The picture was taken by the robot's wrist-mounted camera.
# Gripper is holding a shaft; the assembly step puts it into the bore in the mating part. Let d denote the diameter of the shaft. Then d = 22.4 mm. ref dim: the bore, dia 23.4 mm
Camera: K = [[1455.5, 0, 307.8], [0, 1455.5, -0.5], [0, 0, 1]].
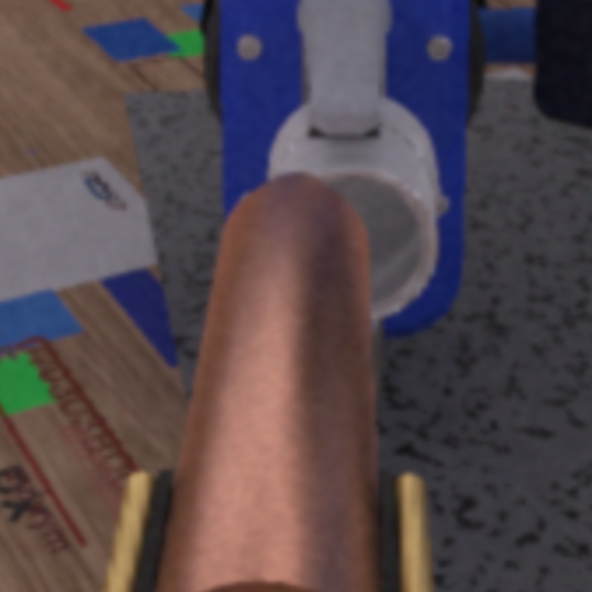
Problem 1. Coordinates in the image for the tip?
(297, 212)
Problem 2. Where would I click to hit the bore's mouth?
(353, 246)
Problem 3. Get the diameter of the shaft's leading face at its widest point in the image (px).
88 px
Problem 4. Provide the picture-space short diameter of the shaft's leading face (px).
80 px
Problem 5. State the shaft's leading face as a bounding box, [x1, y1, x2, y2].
[254, 172, 341, 252]
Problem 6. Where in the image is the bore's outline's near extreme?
(355, 182)
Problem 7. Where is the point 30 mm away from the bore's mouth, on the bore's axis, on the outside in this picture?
(354, 335)
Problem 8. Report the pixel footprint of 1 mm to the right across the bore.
6.0
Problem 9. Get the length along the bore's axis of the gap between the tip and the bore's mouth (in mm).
10.0 mm
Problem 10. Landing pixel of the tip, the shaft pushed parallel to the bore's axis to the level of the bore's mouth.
(299, 187)
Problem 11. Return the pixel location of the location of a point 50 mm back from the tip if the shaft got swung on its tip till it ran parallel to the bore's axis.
(285, 376)
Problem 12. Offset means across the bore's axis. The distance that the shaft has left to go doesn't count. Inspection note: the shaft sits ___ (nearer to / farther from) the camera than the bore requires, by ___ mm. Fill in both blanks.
Nearer to, 10.5 mm
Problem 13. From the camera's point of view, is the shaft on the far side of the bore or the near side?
The near side
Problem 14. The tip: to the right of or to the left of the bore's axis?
left
